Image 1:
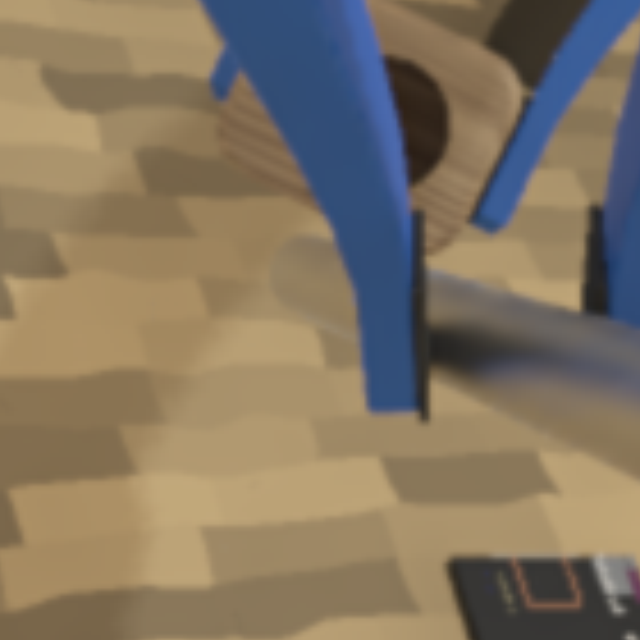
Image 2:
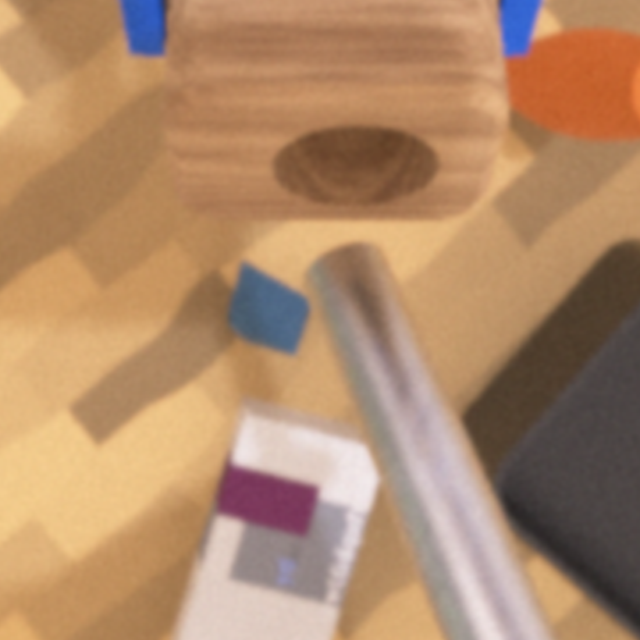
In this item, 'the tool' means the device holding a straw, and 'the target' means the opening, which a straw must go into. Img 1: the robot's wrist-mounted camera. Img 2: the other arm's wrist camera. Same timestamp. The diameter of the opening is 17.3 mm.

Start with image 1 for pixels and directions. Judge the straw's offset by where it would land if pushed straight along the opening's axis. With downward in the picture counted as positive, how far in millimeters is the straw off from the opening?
+18.7 mm

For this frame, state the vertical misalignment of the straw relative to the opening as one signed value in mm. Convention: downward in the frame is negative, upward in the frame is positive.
-18.7 mm

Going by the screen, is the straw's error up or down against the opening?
The error is down on the screen.

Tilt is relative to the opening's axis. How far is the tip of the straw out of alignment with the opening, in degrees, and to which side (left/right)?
20 degrees, left

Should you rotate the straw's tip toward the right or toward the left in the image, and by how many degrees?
Toward the right, 20°

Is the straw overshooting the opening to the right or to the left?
left

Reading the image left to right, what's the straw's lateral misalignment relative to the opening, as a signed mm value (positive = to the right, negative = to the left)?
-9.6 mm

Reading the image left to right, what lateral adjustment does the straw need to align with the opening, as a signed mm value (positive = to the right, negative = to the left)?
+9.6 mm
